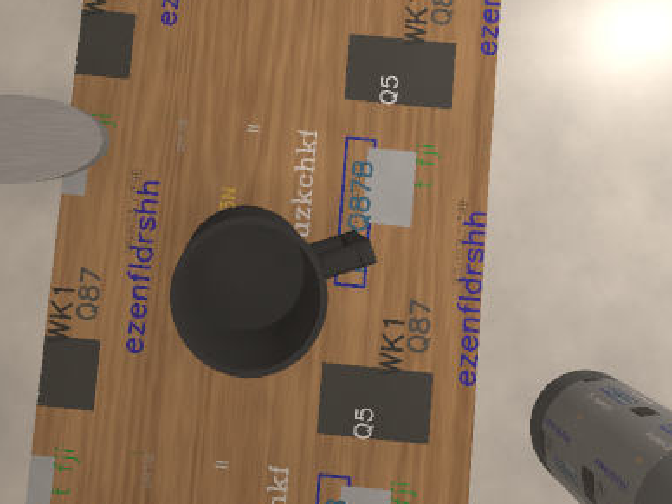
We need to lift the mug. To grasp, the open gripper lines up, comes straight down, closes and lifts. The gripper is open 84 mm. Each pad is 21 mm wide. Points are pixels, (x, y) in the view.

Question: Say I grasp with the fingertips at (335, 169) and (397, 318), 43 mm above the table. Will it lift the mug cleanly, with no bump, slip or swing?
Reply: Yes
